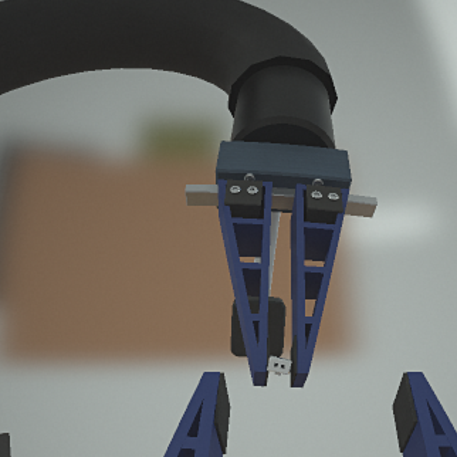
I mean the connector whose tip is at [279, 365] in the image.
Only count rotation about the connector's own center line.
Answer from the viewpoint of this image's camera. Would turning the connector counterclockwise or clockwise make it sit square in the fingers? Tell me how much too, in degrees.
counterclockwise, 10°
